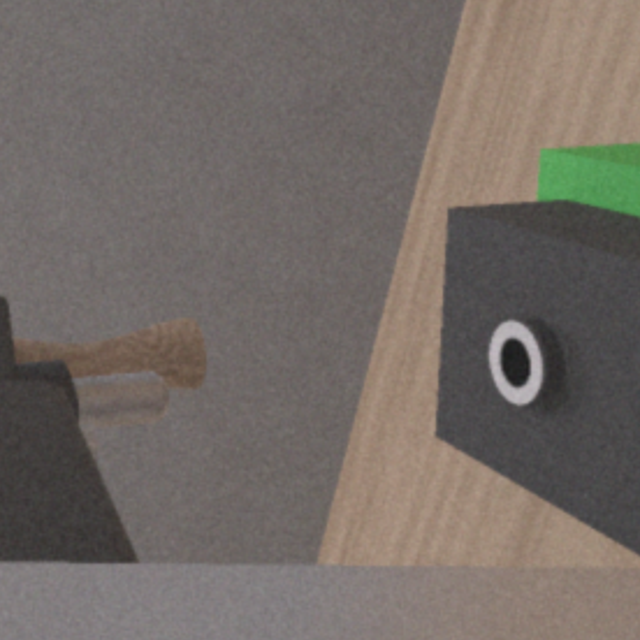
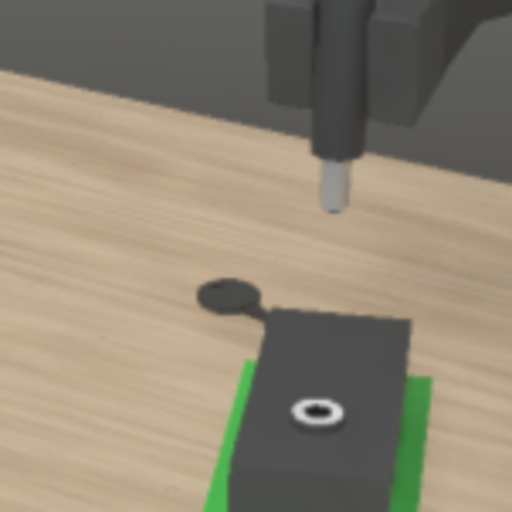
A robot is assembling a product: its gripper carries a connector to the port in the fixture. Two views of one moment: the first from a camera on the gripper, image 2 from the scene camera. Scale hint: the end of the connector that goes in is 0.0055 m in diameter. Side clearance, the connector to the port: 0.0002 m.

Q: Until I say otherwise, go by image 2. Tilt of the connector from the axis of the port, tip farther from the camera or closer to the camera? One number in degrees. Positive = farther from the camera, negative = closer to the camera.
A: 0
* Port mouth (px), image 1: [515, 362]
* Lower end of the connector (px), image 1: [162, 396]
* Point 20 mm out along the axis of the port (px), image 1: [352, 378]
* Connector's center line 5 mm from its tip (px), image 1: [118, 400]
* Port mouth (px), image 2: [317, 411]
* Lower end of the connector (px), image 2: [333, 208]
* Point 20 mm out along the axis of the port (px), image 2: [324, 318]
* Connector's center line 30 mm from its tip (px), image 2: [344, 45]
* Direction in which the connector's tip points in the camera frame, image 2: [-0.01, 0.81, 0.58]
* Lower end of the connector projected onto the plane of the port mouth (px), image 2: [318, 411]
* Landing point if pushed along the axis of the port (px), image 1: [515, 363]
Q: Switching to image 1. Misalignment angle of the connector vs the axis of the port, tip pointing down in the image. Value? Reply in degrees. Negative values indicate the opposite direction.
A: 0
